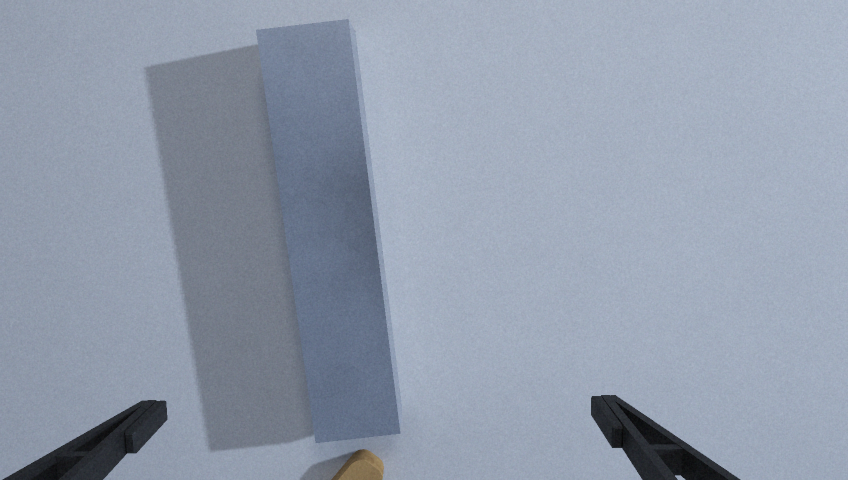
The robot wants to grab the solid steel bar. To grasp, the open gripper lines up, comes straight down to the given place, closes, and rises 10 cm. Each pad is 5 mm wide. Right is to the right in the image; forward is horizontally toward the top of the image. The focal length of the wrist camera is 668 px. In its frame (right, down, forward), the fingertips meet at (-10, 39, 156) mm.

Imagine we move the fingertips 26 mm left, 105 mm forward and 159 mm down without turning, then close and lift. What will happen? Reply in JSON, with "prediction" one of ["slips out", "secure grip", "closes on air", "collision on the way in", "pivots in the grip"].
{"prediction": "pivots in the grip"}

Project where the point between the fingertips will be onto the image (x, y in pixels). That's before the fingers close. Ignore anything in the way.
(339, 47)

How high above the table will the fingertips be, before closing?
10 mm
